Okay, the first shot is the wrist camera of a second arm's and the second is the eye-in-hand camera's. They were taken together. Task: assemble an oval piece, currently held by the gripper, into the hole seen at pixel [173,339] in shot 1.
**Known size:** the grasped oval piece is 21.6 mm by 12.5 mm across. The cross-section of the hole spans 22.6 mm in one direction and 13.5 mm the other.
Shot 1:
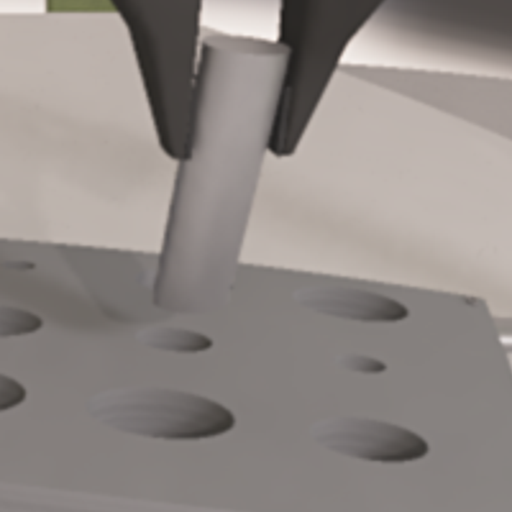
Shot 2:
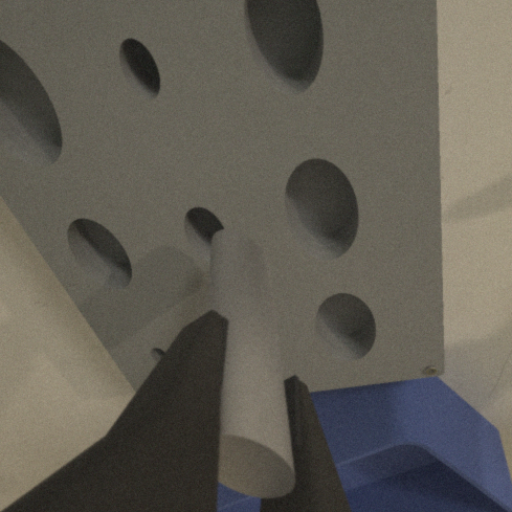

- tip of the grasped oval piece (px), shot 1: (190, 299)
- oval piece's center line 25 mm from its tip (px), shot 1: (208, 219)
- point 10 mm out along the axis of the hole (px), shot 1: (176, 308)
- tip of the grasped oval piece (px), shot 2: (241, 257)
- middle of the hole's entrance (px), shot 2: (206, 235)
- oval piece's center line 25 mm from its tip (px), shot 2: (242, 307)
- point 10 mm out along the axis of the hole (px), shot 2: (202, 253)
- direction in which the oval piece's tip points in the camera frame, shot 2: [-0.05, -0.58, 0.81]
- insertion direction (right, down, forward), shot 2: [0.03, -0.68, 0.74]
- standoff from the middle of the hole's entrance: 21 mm
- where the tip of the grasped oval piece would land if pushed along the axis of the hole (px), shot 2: (245, 217)
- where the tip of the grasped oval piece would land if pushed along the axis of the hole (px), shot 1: (183, 366)
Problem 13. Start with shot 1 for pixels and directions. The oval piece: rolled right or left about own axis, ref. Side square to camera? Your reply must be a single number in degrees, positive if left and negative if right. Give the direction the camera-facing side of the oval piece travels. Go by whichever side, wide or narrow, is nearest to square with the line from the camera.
-27.5
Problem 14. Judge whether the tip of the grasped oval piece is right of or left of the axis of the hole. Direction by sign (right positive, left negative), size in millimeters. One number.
3
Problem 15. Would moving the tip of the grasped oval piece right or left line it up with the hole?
left
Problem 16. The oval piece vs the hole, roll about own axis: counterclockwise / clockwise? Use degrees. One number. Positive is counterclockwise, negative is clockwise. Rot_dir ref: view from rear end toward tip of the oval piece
25.6
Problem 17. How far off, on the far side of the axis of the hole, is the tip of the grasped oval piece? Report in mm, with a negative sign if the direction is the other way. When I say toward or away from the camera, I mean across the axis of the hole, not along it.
-15
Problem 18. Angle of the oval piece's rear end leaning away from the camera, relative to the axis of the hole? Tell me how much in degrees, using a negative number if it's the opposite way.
-6.8
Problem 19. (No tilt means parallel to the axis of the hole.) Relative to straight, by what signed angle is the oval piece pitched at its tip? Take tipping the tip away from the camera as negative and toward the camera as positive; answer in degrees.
-6.8°
